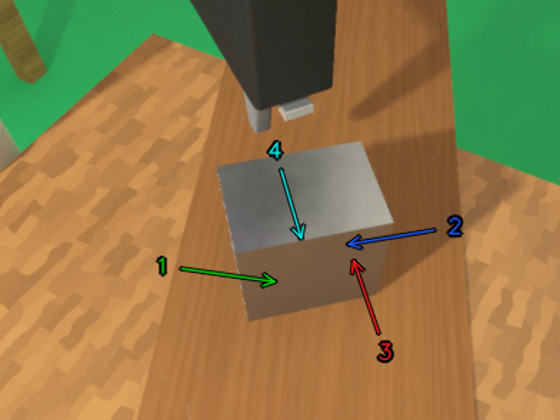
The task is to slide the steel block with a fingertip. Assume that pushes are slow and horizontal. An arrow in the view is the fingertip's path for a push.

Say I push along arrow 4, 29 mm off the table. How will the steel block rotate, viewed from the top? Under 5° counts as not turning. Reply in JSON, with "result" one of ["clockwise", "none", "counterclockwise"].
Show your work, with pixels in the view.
The push goes from (281, 169) to (301, 238).
In the view, it goes mostly down.
The center of mass is at (302, 235). Projected to the push's height, it's at (302, 245).
The push's line passes through the center of mass.
Pushing down, through the center of mass, slides it with almost no turn.
Answer: {"result": "none"}
